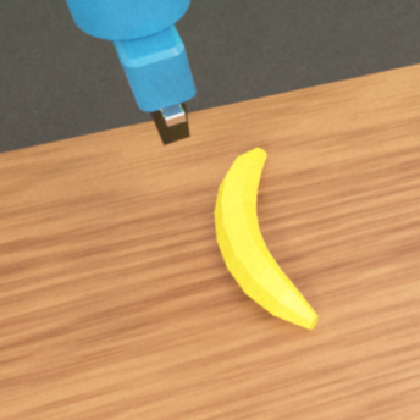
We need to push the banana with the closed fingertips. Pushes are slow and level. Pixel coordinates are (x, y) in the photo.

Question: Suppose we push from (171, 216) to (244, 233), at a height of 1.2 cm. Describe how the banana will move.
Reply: It slides along with almost no turn.

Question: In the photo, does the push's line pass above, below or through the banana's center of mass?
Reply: Through it

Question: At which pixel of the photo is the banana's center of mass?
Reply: (249, 232)

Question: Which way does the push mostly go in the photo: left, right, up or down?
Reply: right
